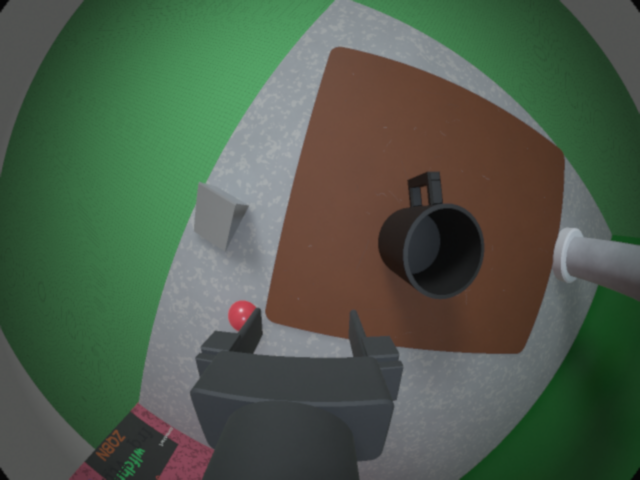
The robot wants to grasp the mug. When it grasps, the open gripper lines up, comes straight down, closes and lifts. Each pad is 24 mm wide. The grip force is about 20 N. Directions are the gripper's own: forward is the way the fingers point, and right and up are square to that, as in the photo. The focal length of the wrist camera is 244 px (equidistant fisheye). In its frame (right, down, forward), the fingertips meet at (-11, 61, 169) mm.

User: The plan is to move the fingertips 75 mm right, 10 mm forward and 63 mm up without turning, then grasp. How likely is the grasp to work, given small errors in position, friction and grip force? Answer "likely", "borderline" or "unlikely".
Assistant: borderline
